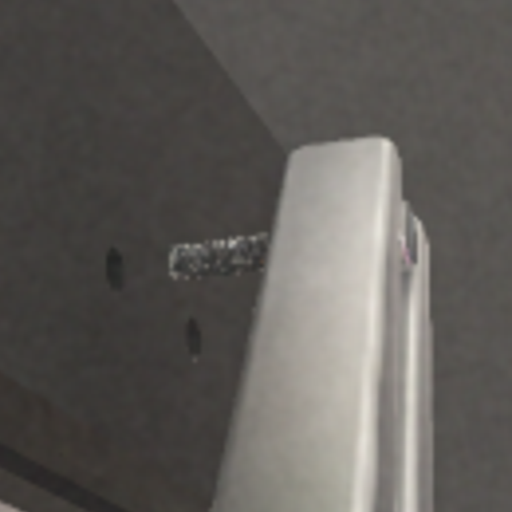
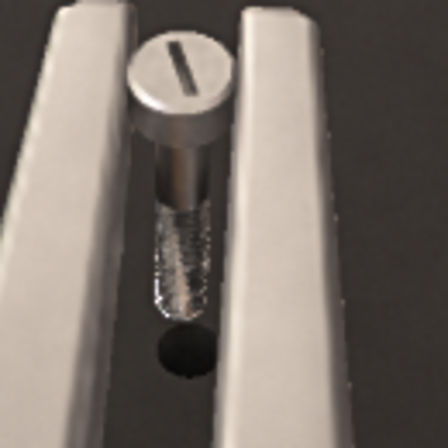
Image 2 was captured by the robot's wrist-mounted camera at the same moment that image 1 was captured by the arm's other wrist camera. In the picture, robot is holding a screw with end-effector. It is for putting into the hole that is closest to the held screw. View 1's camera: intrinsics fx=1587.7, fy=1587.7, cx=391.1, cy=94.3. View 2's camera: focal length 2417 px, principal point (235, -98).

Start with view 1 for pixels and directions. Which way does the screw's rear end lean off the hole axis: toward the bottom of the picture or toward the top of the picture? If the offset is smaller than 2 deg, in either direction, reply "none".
none

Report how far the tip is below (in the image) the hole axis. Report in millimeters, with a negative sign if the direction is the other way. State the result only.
0.0

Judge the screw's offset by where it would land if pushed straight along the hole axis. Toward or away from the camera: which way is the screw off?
Toward the camera

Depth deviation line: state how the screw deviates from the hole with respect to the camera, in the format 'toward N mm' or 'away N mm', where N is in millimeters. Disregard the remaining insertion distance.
toward 0.6 mm
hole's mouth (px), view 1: (115, 270)
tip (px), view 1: (174, 263)
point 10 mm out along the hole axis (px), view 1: (229, 256)
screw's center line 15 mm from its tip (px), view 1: (350, 241)
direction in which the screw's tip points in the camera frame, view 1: [-0.97, 0.14, 0.19]
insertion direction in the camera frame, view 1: [-0.97, 0.14, 0.19]
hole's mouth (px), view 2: (189, 350)
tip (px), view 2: (181, 300)
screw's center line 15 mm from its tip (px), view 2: (182, 131)
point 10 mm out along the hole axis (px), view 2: (190, 246)
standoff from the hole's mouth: 5.4 mm
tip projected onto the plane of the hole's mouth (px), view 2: (181, 356)
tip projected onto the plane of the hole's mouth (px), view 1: (112, 271)
